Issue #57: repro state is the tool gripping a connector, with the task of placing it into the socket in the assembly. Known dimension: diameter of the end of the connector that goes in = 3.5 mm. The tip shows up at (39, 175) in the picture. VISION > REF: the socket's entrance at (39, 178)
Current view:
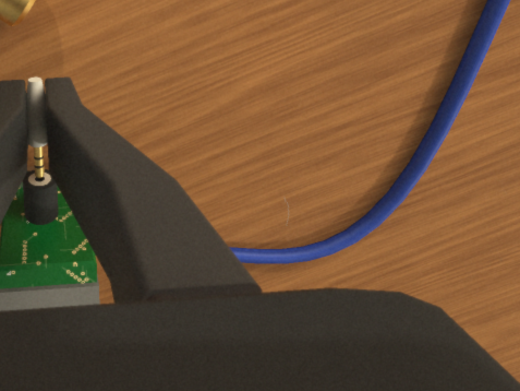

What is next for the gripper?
It's lined up and straight, so push it straight in.
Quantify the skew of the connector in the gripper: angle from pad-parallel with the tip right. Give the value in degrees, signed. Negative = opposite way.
-0.3
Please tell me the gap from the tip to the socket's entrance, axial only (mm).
1.4 mm
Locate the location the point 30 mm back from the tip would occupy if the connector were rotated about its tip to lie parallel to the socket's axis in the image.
(35, 101)
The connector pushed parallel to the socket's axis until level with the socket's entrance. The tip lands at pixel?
(39, 179)
